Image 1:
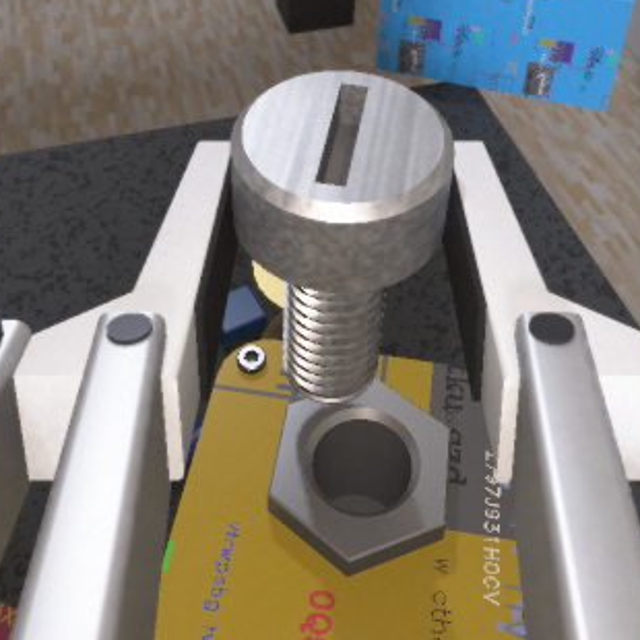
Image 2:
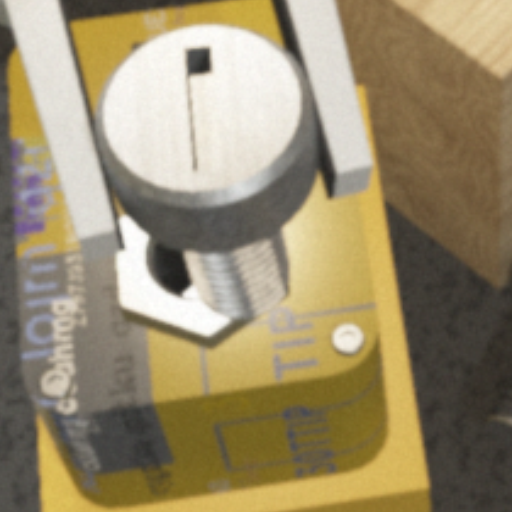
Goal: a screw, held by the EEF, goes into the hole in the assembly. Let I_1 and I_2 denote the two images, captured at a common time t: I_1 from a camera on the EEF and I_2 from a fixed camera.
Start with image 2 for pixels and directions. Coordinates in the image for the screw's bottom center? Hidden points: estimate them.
(243, 278)
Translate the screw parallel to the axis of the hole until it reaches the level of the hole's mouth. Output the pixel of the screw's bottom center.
(248, 302)
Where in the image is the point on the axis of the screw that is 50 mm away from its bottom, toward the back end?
(203, 110)
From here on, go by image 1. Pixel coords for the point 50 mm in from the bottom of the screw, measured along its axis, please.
(343, 137)
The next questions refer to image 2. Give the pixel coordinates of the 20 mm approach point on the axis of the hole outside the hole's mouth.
(183, 191)
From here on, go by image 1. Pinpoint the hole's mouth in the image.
(362, 459)
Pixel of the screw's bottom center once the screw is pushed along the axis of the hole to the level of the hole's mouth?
(329, 394)
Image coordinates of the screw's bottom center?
(330, 364)
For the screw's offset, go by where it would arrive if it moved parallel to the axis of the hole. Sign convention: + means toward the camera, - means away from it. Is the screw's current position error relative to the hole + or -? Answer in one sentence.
The error is -.
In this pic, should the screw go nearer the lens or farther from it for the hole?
Nearer
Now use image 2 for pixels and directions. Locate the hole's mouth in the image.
(199, 251)
